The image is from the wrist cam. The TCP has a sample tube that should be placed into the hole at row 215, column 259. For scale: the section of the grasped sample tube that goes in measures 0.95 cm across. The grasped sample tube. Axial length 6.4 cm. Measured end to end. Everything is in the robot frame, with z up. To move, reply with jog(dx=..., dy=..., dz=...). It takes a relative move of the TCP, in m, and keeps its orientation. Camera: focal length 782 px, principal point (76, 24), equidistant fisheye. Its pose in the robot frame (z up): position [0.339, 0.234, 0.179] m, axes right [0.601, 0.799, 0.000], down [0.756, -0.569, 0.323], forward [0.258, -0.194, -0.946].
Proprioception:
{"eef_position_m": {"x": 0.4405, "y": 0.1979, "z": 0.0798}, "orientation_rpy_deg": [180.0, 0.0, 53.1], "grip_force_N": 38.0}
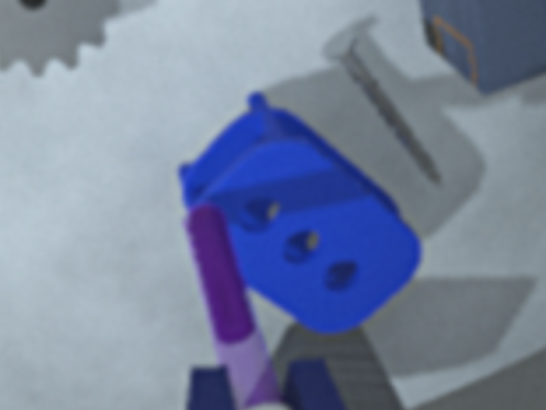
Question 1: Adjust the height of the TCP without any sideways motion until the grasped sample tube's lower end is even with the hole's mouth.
jog(dx=0.0000, dy=0.0000, dz=-0.0016)
